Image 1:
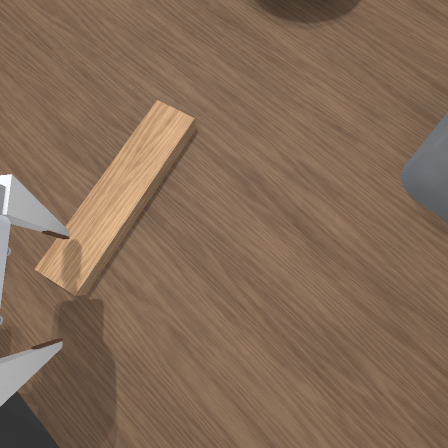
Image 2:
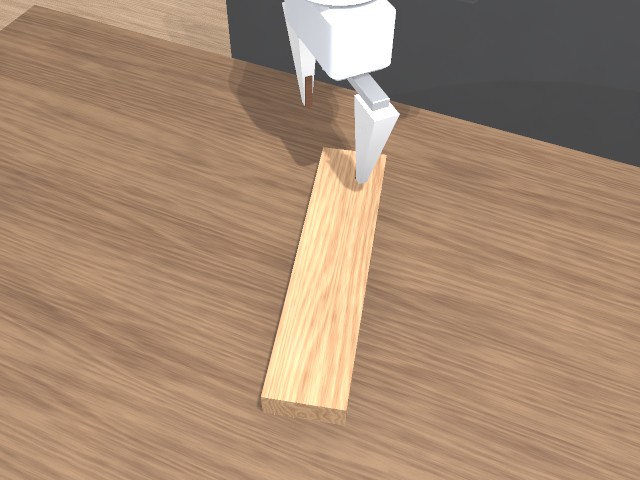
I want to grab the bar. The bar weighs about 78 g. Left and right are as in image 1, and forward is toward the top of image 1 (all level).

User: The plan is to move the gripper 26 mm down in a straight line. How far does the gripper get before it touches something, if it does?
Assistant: About 10 mm
